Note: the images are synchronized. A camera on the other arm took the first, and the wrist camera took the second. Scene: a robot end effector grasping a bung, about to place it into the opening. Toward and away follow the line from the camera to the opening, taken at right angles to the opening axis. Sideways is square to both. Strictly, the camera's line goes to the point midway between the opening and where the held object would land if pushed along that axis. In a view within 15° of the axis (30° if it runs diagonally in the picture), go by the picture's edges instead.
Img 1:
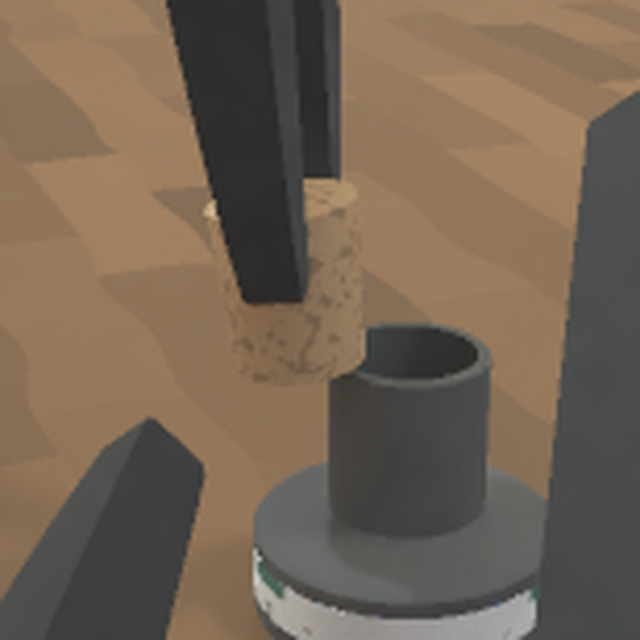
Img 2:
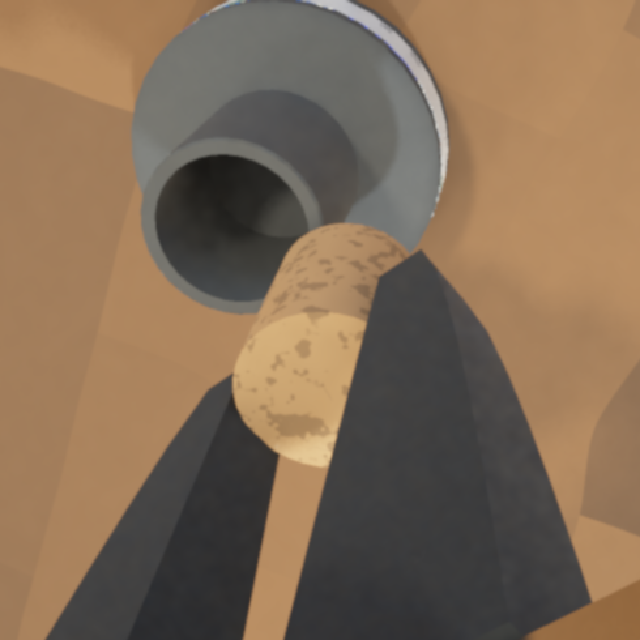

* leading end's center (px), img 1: (302, 359)
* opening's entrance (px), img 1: (409, 351)
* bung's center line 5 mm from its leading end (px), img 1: (298, 331)
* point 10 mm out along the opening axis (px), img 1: (411, 298)
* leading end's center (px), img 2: (351, 287)
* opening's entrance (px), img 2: (231, 230)
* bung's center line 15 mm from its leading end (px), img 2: (339, 340)
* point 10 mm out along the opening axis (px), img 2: (212, 255)
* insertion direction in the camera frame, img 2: [0.09, -0.45, 0.89]
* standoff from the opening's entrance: 0.15 cm
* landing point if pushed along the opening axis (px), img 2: (352, 283)
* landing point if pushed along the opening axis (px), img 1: (302, 367)

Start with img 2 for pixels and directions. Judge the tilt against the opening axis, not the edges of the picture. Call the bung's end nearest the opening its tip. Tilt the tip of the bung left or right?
Right

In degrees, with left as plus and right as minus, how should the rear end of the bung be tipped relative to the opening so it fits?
+7°

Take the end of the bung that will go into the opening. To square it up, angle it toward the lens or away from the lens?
Away from the lens

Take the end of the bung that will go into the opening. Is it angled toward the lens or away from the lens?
Toward the lens

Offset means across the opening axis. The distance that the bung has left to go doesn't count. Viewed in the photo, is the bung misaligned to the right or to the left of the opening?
Right

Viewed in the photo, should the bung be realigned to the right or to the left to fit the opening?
Left

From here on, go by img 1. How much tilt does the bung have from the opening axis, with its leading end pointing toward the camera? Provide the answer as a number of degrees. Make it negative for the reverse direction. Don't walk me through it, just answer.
1
